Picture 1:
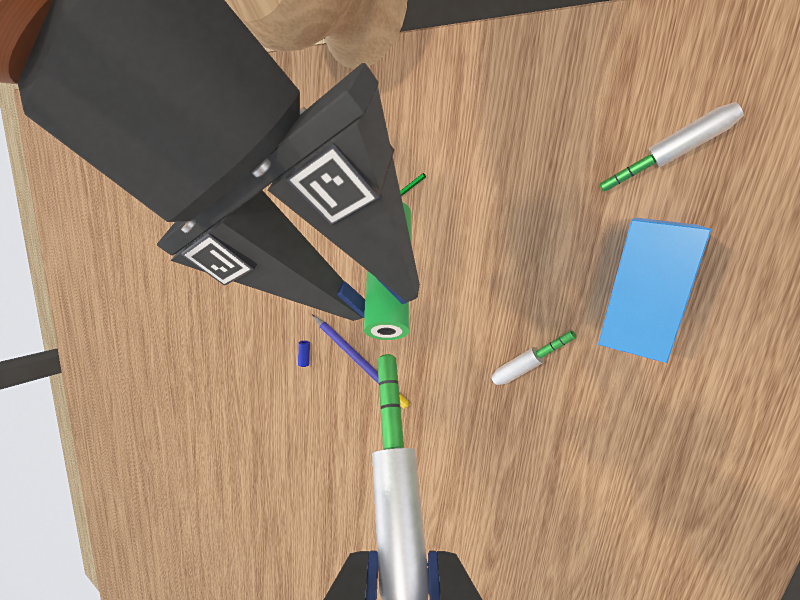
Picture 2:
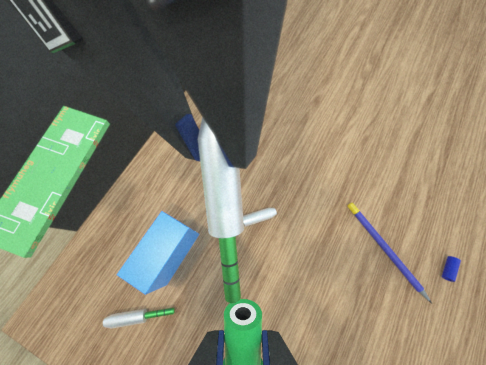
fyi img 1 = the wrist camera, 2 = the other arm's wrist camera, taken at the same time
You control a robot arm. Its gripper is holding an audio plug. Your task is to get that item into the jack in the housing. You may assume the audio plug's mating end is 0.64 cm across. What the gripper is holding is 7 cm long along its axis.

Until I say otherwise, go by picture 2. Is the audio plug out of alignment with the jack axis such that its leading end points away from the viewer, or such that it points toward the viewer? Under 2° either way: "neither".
toward

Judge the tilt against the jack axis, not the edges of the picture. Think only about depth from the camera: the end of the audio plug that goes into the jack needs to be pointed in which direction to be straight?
Away from the camera

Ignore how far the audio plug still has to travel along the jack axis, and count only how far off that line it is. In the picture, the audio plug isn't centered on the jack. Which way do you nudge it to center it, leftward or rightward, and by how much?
Rightward, 4.0 mm

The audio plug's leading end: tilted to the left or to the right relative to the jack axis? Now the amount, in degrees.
4° right

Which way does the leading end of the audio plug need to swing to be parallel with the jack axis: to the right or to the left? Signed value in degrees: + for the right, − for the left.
-4

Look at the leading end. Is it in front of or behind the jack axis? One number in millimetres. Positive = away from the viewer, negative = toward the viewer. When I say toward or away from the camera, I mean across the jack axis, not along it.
-4.3

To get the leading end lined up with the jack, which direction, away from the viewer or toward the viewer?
away
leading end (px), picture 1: (386, 356)
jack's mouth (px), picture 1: (386, 331)
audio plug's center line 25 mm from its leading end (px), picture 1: (392, 434)
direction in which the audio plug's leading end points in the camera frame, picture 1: [-0.09, -0.88, 0.47]
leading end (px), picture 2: (233, 299)
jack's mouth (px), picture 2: (243, 313)
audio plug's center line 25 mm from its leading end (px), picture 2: (227, 242)
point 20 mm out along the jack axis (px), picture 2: (243, 274)
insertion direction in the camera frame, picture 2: [0.00, 0.96, 0.29]
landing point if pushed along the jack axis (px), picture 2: (233, 322)
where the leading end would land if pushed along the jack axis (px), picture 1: (387, 324)
